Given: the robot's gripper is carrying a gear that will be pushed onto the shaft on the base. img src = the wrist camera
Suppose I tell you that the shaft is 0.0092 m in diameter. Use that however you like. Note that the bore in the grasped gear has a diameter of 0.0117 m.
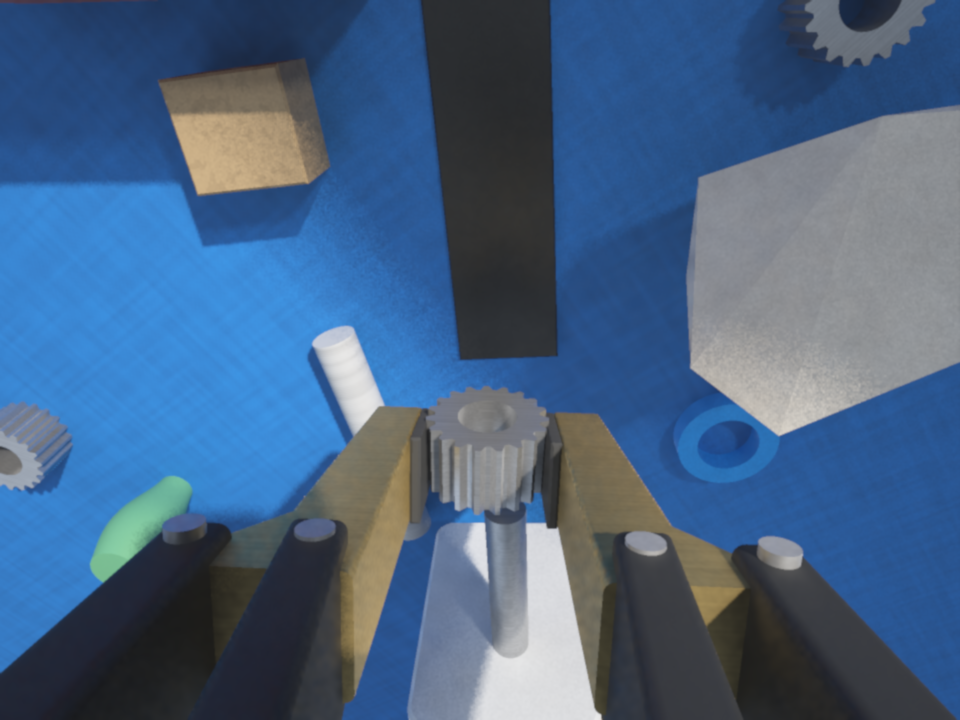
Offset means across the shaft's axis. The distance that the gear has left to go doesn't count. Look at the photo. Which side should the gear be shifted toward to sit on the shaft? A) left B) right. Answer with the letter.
B

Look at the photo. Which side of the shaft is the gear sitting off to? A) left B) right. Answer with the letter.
A

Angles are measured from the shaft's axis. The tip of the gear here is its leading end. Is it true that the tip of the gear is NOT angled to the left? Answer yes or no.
no

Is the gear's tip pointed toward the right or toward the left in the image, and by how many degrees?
Toward the left, 4°

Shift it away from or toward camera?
Away

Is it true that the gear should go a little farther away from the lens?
Yes

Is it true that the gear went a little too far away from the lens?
No

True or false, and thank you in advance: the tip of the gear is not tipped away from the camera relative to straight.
True
